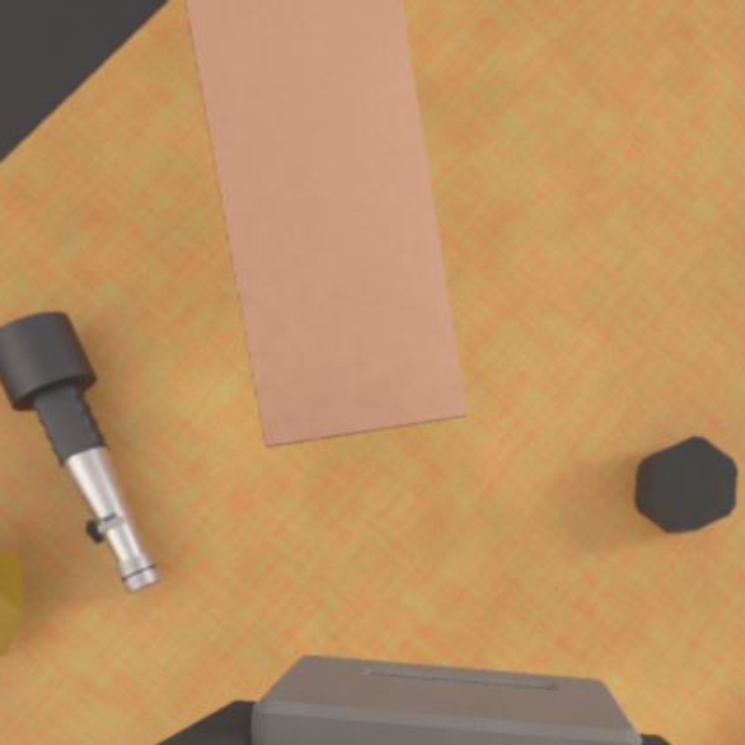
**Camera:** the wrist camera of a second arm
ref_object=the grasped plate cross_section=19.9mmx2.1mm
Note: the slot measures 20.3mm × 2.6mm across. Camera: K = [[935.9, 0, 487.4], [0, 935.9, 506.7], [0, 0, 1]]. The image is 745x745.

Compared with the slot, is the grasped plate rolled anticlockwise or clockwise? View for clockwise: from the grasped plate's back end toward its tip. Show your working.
Across its tip, its midline runs from (265, 448) to (464, 417)
Matched to the slot, that would run from (267, 447) to (467, 416)
So it's rolled about 14° anticlockwise
So: anticlockwise
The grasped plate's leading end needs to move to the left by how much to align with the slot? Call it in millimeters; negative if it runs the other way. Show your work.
Tip at (367, 432), slot at (461, 678)
Gap along the axis ≈ 25.7 mm
Pushed straight in, it lands at (345, 691)
Its miss has a component of 113.8 px to the left
Scale that way ≈ 9.56 px/mm
Offset = 113.8 / 9.56 = 11.9 mm
So: -11.9
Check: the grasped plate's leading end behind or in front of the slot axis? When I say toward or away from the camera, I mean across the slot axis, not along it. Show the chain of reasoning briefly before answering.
Tip at (367, 432), slot at (461, 678)
Gap along the axis ≈ 25.7 mm
Pushed straight in, it lands at (345, 691)
Its miss has a component of 21.5 px toward the viewer
Scale that way ≈ 2.16 px/mm
Offset = 21.5 / 2.16 = 10.0 mm
So: in front
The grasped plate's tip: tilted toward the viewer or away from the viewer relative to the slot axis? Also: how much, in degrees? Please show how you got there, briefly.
If it were straight, the grasped plate would be seen about 92° from end-on
It's seen about 90° from end-on
Its back end leans 92 - 90 = 2° toward the viewer, so its tip points away from the viewer
So: away, 2 degrees
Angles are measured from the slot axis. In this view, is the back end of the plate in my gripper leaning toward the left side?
Yes
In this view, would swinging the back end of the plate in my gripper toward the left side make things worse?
Yes
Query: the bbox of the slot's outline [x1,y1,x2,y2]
[368, 668, 553, 688]
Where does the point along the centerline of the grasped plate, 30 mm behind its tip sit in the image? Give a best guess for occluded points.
(315, 120)
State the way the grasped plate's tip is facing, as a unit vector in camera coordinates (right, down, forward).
[0.15, 0.98, 0.09]
